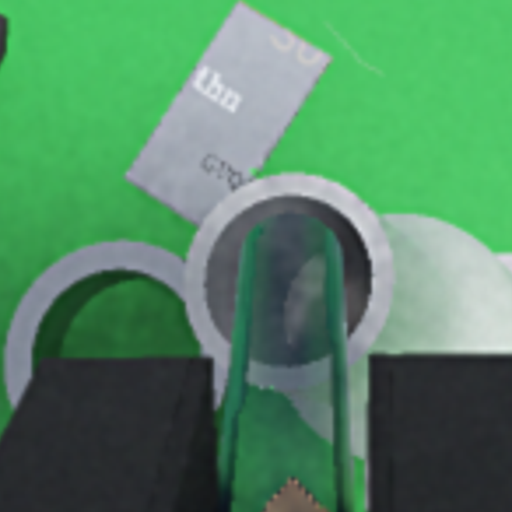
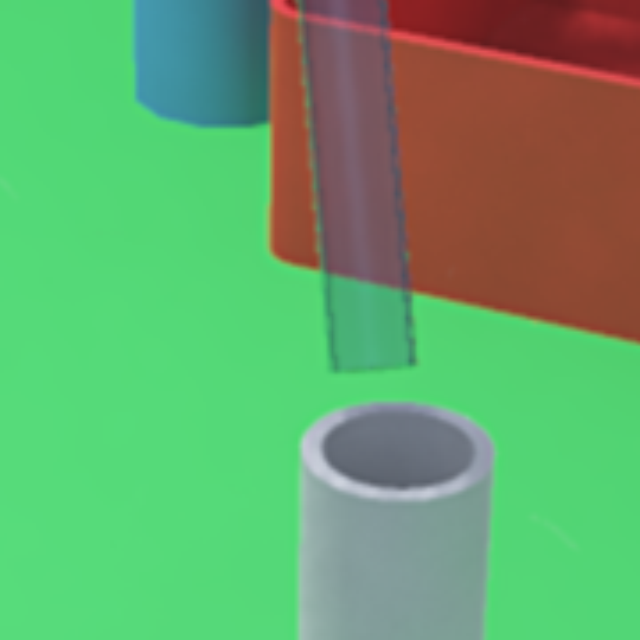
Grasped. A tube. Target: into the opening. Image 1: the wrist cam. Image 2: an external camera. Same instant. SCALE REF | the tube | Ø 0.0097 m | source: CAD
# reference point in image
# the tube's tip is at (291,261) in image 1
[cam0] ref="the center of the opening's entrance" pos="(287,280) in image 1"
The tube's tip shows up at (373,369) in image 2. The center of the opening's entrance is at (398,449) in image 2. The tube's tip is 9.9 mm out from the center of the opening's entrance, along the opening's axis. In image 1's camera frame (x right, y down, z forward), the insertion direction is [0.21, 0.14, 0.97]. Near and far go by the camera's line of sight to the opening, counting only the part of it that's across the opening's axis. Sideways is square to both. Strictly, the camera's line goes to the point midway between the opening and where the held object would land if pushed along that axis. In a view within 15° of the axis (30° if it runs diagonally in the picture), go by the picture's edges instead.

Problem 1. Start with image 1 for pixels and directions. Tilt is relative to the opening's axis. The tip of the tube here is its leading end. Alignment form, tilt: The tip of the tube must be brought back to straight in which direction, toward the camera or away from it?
The tip must be brought back 27° toward the camera.
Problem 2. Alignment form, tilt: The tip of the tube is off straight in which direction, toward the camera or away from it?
The tip is off straight by 27° away from the camera.
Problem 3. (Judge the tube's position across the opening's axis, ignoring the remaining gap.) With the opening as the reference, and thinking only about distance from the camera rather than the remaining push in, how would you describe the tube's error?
Closer to the camera than the target
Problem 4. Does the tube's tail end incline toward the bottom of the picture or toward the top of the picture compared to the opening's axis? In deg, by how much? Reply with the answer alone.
19° down
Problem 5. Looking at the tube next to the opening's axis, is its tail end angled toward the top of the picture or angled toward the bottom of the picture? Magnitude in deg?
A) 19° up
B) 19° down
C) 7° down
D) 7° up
B
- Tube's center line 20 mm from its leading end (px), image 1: (289,349)
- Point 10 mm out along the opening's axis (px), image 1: (259,266)
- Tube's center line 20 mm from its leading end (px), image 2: (357,186)
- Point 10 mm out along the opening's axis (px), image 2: (401,370)
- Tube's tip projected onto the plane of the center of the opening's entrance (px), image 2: (370,447)
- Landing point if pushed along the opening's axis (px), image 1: (317,276)
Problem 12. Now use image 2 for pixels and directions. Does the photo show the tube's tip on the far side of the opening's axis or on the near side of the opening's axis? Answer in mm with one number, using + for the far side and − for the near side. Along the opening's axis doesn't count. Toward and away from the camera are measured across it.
0.2
